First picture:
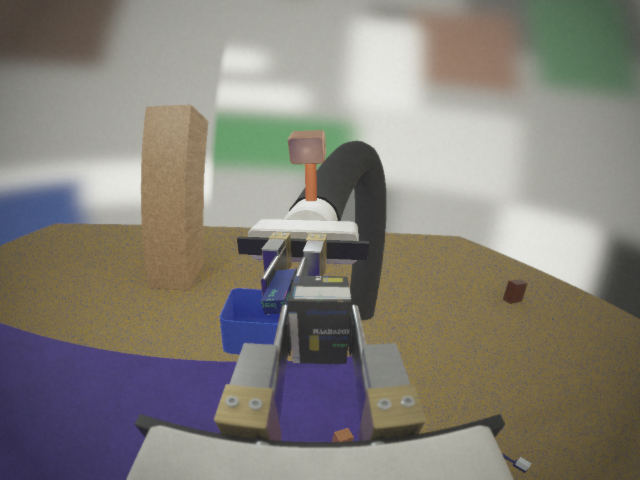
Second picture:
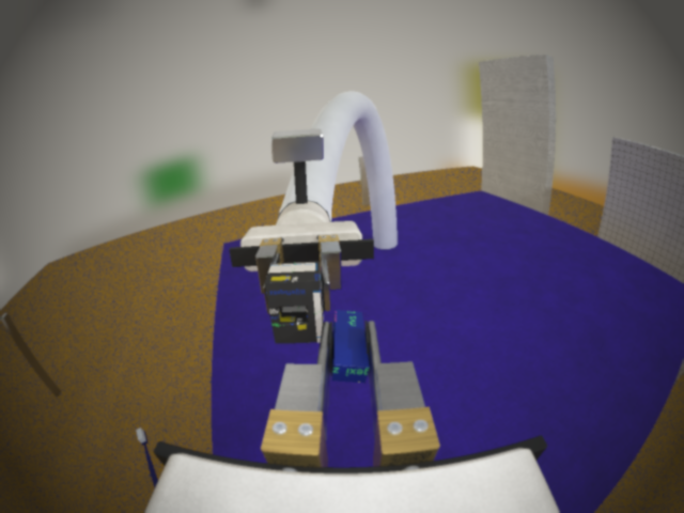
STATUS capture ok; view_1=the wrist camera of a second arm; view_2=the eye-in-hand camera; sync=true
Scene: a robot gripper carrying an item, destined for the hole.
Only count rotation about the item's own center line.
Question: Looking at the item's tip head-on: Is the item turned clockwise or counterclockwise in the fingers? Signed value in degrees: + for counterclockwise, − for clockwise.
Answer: 8
